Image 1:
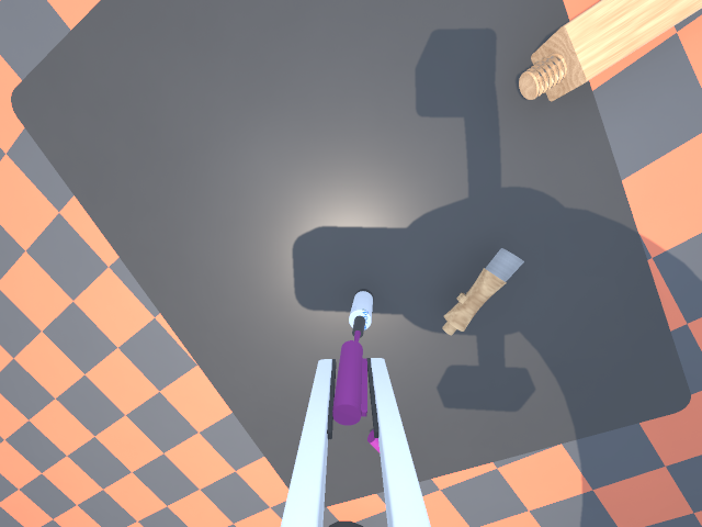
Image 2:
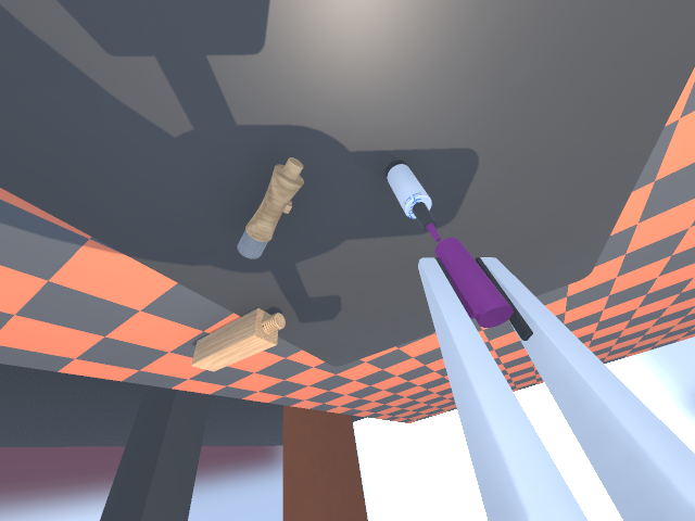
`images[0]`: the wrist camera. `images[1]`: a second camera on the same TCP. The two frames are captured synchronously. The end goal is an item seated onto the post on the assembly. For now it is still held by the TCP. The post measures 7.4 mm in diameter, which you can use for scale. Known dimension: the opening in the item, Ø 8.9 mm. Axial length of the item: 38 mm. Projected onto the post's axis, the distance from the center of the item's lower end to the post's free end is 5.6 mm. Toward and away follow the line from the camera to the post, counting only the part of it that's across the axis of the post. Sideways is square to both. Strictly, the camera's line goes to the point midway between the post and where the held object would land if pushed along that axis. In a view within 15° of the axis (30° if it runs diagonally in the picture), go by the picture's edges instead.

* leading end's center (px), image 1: [352, 349]
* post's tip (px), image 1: [356, 342]
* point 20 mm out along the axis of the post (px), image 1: [352, 366]
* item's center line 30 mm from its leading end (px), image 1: [348, 398]
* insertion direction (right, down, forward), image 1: [0.12, -0.25, 0.96]
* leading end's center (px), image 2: [447, 247]
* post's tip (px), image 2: [438, 240]
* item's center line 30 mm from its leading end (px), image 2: [483, 299]
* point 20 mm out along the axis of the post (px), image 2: [458, 273]
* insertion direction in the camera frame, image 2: [-0.17, -0.72, 0.67]
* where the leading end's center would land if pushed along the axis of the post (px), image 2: [442, 239]
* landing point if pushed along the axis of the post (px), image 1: [353, 343]

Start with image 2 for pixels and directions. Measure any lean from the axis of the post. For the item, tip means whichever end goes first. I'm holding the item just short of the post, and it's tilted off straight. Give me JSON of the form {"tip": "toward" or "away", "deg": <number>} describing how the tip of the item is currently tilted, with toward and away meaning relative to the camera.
{"tip": "away", "deg": 7}

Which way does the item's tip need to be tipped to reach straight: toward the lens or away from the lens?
Toward the lens, by 7°.
